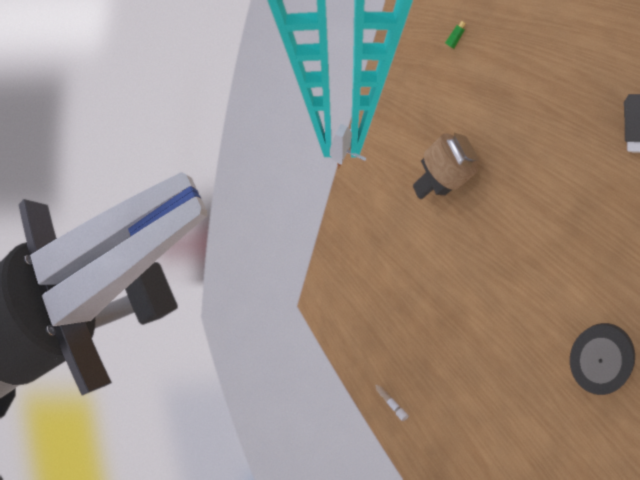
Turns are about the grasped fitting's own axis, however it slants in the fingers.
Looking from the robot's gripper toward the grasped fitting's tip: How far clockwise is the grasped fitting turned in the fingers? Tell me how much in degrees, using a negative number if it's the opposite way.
26
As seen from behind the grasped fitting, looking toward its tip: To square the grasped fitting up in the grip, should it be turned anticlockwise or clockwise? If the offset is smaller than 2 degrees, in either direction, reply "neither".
anticlockwise
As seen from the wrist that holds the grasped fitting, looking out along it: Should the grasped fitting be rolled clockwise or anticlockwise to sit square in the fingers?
anticlockwise
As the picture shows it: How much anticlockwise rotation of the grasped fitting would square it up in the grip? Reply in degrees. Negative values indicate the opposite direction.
26
